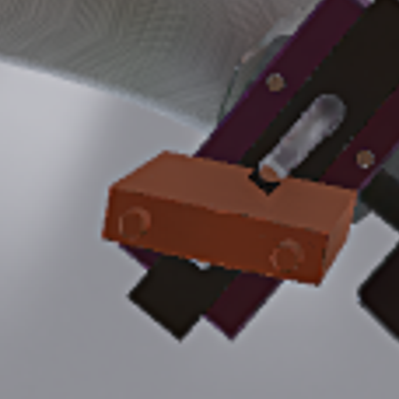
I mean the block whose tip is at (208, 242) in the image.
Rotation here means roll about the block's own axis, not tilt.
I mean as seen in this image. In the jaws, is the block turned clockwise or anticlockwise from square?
Anticlockwise
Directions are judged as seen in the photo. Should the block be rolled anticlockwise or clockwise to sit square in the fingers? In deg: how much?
29° clockwise
